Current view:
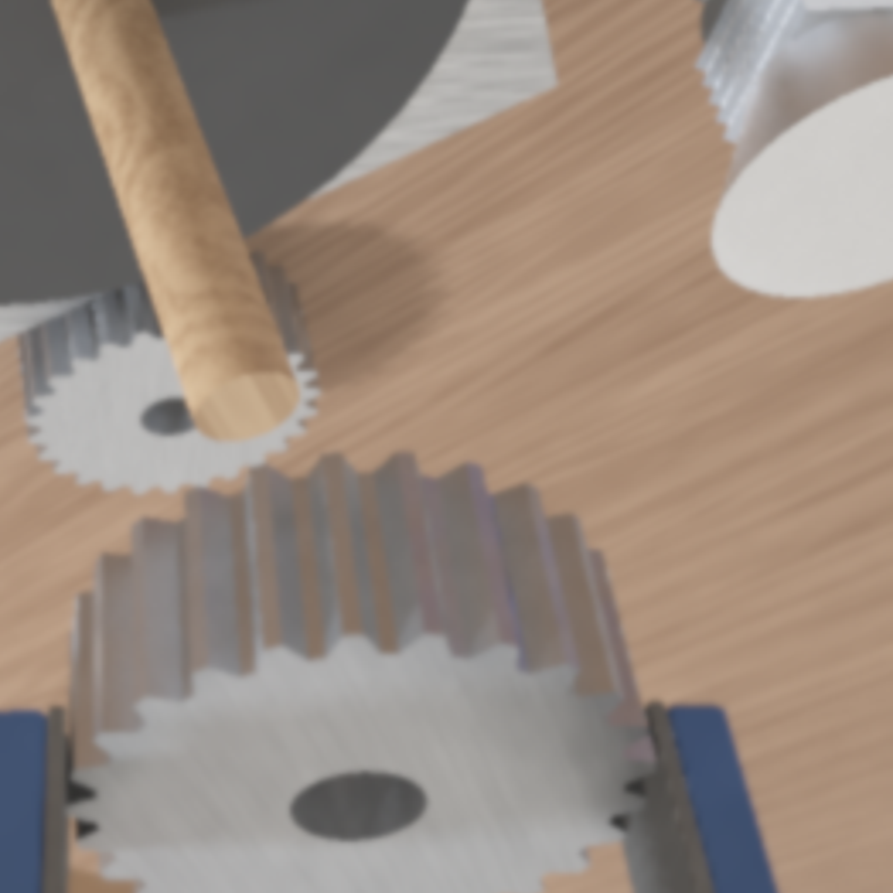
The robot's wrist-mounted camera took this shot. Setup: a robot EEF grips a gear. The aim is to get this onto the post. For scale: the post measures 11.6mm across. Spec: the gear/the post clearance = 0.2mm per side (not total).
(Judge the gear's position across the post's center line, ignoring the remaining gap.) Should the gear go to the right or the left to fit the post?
It should go to the left.
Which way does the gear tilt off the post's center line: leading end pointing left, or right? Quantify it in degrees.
Right, 11°
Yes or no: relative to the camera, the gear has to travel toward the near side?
No
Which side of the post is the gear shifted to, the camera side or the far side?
The camera side, 2.4 mm.
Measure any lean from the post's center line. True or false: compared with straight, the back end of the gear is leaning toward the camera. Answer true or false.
true
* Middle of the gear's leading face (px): [338, 634]
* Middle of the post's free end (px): [247, 408]
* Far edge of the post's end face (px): [258, 436]
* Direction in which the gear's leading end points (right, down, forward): [-0.02, -0.77, 0.63]
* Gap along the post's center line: 29.4 mm
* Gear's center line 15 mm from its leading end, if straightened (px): [390, 776]
